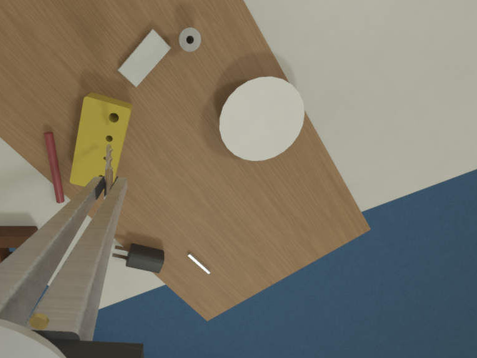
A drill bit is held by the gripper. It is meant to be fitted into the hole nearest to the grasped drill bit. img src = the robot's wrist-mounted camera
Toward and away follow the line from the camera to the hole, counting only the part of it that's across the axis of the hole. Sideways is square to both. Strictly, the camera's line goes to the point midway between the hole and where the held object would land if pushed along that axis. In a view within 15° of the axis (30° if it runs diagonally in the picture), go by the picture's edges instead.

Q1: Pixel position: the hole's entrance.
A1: (109, 138)
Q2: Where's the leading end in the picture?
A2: (109, 146)
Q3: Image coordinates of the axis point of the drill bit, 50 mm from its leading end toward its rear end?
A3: (108, 177)
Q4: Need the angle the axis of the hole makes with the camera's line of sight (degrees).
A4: 21°
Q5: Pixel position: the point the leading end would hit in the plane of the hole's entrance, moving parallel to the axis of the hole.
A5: (112, 139)
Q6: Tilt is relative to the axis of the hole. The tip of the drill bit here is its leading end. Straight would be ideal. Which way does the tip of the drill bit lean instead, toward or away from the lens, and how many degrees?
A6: Toward the lens, 3°
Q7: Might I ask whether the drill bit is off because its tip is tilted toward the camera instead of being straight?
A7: Yes
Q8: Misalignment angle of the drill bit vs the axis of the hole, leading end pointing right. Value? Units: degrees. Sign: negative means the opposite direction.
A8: -11
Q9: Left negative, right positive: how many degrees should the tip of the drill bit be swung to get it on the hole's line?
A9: 11°
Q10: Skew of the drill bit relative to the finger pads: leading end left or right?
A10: Left
